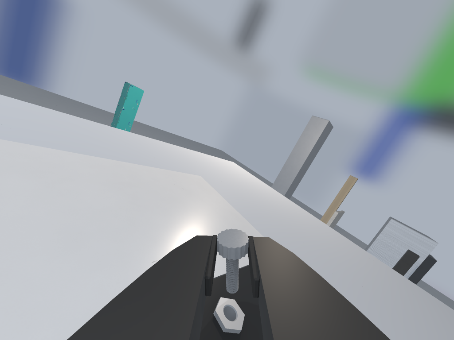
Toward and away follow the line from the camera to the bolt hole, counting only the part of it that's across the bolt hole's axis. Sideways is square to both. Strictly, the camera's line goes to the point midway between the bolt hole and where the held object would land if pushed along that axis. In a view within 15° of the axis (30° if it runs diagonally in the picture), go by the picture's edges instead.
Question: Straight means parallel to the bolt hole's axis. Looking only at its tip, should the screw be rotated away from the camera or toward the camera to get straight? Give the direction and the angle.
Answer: Toward the camera, 13.0°

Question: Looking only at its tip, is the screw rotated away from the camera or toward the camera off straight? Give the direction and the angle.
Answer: Away from the camera, 13.0°

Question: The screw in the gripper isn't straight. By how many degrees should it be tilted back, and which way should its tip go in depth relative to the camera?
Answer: 13.0°, tip toward the camera

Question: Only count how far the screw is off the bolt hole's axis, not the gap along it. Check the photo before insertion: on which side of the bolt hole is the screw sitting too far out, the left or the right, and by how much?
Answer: The left, 4.2 mm

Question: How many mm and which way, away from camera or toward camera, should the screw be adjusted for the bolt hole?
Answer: 2.6 mm away from the camera.

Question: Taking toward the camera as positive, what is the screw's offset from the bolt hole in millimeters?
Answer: 2.6 mm

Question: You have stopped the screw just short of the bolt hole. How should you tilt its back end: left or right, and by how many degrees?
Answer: Right, 22.5°

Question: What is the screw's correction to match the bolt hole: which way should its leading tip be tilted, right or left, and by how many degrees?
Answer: Left, 22.5 degrees
